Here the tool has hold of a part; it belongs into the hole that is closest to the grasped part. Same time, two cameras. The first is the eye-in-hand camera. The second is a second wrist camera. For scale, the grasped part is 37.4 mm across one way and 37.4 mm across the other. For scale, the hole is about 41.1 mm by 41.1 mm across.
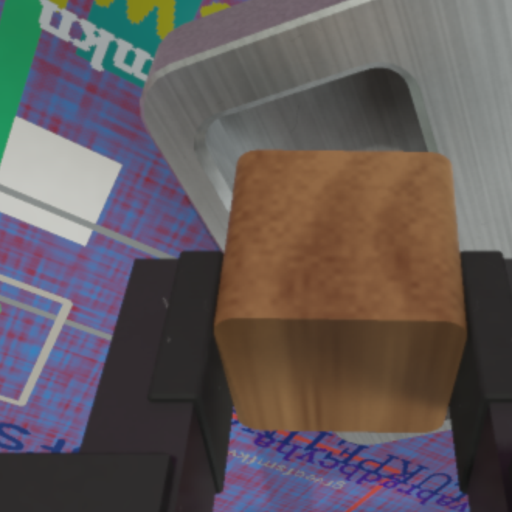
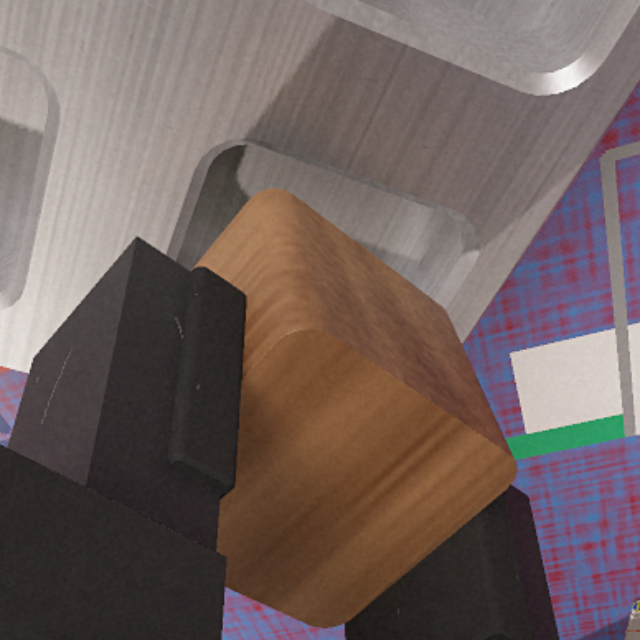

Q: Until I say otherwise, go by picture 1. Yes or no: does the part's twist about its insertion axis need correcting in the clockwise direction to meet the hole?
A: No
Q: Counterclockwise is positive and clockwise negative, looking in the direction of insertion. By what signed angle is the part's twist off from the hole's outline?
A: -19.3°
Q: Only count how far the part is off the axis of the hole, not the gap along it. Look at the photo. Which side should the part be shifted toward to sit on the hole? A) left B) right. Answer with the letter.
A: A
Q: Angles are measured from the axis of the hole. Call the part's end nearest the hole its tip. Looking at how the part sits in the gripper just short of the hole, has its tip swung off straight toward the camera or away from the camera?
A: Its tip has swung 9.6° toward the camera.
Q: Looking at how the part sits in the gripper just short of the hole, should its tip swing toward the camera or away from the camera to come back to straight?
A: Its tip should swing 9.6° away from the camera.
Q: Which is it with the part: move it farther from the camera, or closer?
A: Move it farther from the camera, 0.8 mm.
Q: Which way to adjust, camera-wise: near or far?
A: Far.
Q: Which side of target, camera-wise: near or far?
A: Near.
